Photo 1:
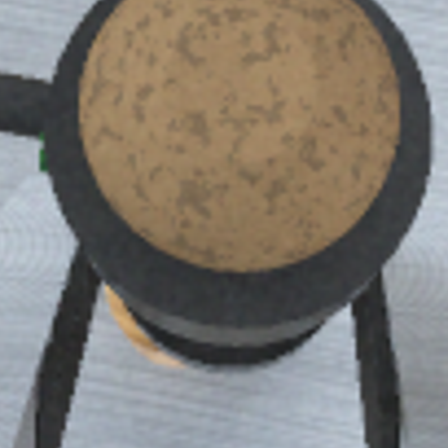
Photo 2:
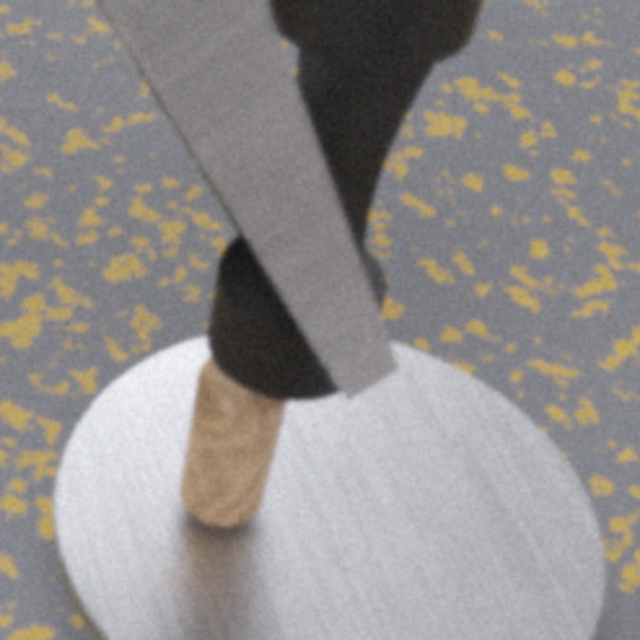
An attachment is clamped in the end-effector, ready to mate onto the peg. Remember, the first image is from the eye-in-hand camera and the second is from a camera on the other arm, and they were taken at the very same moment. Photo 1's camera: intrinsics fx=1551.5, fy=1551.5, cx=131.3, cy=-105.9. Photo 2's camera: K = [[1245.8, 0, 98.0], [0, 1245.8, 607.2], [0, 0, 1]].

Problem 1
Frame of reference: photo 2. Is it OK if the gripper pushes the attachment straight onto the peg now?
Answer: Not yet. Move the attachment 0.0044 m to the left and 0.0034 m further from the camera. Then guide it straight on.
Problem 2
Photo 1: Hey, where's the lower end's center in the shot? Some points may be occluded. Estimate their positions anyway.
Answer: (228, 256)
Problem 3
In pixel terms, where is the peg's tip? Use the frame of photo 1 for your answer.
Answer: (172, 281)
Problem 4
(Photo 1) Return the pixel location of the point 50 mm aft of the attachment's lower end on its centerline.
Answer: (235, 154)
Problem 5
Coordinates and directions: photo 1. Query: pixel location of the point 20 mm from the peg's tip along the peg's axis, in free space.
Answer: (166, 255)
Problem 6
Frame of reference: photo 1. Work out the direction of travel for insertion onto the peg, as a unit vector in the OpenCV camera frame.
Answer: [0.05, 0.34, 0.94]
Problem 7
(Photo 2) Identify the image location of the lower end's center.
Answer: (285, 346)
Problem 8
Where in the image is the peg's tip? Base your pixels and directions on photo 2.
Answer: (246, 371)
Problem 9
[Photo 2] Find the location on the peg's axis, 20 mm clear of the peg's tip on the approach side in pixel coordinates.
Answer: (271, 252)
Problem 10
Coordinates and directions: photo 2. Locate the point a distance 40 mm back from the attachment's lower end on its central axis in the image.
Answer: (354, 55)
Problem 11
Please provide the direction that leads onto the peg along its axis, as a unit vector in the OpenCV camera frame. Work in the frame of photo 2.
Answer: [-0.06, 0.59, 0.81]
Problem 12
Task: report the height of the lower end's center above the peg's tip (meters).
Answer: 0.0086 m
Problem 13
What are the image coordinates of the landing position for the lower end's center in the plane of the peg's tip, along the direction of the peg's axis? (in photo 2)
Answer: (274, 394)
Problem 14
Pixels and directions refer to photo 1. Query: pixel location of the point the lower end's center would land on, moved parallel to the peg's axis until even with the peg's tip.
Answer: (227, 267)
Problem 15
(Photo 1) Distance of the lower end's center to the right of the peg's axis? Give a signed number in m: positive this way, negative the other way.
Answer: 0.0054
